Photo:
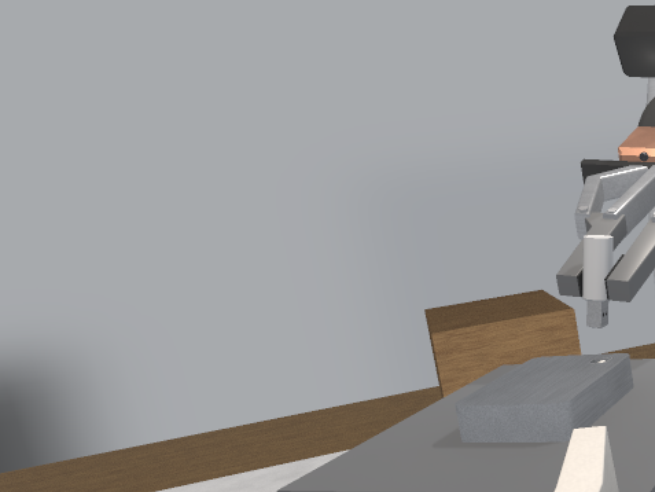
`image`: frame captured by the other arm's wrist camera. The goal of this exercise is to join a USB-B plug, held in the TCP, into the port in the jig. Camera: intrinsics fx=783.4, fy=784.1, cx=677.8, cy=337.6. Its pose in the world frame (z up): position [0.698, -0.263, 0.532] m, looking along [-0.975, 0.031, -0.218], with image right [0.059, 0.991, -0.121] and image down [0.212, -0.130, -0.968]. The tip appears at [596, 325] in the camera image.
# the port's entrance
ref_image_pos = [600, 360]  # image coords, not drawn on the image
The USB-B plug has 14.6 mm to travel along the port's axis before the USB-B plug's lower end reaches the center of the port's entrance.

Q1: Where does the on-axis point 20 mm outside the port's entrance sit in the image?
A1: [593, 315]
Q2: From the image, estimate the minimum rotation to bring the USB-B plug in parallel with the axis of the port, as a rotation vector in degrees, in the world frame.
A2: [9, -1, 0]
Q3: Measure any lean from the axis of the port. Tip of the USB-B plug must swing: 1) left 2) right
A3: 2
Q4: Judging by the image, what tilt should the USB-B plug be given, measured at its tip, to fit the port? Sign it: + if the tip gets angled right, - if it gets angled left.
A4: 9°
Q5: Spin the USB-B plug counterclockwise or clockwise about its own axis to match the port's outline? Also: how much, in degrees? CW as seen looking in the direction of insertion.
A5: Can't tell exactly from this view: probably between 20 degrees clockwise and 15 degrees counterclockwise. I'd look again from closer, or from another side.
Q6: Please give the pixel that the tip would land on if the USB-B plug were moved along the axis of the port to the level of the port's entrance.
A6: [601, 358]
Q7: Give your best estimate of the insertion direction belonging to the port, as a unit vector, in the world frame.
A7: [0.00, 0.00, -1.00]
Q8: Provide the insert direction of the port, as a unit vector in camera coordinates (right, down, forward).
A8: [0.12, 0.97, 0.22]
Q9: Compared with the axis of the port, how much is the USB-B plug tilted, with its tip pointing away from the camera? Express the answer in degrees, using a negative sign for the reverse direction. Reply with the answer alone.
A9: 2
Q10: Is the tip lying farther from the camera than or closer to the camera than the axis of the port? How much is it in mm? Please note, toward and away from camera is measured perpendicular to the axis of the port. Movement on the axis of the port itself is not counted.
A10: Hard to tell from this view: somewhere between 2 mm closer and 9 mm farther. A closer look or another angle would help.
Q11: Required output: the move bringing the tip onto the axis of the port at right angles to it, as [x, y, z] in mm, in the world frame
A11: [4.0, -0.5, 0.0]
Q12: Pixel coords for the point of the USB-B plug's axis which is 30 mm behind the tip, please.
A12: [598, 257]
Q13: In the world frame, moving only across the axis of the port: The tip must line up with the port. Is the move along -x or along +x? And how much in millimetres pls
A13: Can't tell exactly from this view: probably between 2 mm -x and 9 mm +x. A closer look or another angle would help.
